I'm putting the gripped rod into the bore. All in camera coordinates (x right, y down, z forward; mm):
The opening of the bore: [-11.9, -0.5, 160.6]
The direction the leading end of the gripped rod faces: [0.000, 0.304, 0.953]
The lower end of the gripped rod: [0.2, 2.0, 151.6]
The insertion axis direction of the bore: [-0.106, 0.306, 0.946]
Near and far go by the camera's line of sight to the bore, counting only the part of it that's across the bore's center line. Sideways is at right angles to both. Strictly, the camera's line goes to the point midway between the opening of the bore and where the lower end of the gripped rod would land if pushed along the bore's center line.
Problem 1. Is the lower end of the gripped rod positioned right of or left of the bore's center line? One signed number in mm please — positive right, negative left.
12
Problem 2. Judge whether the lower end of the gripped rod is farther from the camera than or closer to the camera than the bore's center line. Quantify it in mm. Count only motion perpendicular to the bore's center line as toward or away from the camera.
closer, 3 mm
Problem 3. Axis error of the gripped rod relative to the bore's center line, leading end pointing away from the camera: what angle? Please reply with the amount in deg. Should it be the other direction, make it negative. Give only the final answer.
1
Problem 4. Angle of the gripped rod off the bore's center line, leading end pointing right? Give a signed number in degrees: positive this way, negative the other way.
6
